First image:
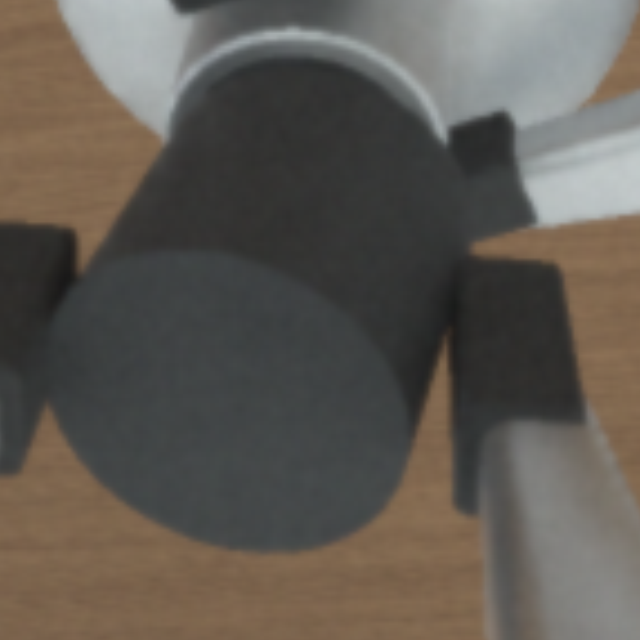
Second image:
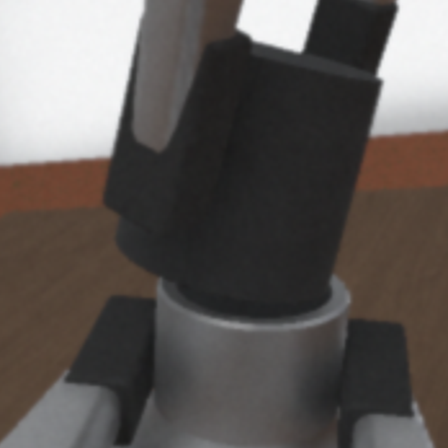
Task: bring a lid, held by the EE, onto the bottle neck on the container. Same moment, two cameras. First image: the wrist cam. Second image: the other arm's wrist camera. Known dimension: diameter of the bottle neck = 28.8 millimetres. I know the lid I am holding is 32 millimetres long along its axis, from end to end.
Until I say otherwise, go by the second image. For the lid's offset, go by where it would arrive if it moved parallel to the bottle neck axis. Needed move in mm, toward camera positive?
1 mm

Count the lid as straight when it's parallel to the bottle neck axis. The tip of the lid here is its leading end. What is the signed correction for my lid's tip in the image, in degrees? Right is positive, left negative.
10°

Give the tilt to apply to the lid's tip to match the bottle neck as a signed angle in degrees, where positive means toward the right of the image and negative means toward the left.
+10°

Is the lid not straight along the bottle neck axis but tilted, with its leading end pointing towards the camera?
yes
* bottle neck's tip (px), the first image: x=302, y=152
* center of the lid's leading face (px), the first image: x=314, y=208
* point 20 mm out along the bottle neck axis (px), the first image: x=277, y=287
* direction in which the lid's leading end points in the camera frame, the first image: [0.28, -0.49, 0.82]
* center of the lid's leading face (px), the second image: x=223, y=261
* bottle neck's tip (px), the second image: x=254, y=284
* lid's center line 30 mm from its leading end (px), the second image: x=271, y=63
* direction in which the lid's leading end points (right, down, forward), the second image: [-0.24, 0.95, 0.21]
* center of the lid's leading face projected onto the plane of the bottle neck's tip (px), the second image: x=221, y=280
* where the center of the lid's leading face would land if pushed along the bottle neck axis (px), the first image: x=318, y=189

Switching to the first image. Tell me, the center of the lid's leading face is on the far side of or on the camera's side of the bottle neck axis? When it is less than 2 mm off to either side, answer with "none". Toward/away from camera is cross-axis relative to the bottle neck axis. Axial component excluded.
far side

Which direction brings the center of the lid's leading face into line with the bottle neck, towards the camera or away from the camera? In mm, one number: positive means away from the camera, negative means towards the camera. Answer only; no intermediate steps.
-4

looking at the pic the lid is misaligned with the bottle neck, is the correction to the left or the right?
to the left
